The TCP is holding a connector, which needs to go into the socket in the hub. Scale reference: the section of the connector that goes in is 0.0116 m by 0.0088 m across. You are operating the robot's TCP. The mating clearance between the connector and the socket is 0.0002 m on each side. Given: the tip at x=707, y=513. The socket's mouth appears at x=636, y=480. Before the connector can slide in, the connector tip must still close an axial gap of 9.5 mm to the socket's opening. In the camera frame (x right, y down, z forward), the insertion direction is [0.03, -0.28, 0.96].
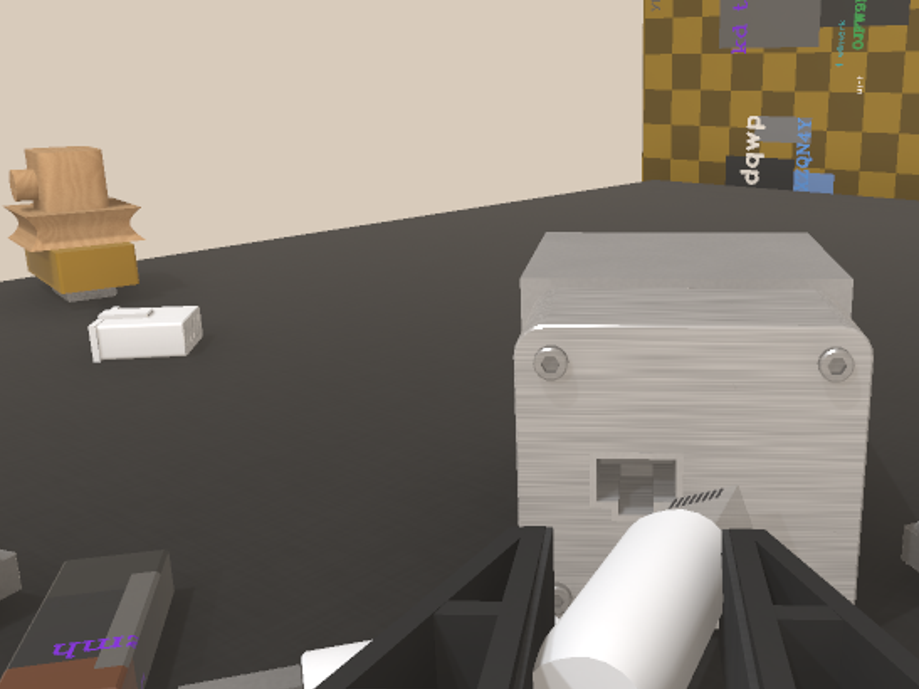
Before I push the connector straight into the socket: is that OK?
No. Swing the connector's tail end 17.4 deg right and 2.2 deg away from the camera, pivoting on its tip. Turn it 20.8 deg clockwise, as seen from its tail end. Move the connector 10 mm left and 2 mm towards the camera. Then push it straight in.
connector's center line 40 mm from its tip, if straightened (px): x=732, y=680
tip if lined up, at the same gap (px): x=636, y=507
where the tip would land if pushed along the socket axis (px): x=703, y=486
